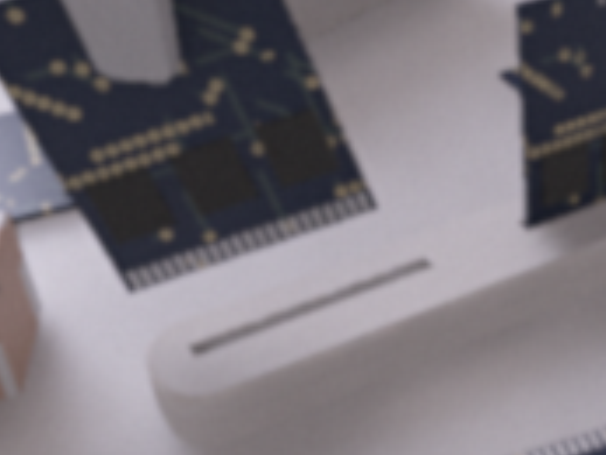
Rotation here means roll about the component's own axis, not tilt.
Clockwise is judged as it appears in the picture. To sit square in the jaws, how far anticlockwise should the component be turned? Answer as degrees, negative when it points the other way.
-21.4
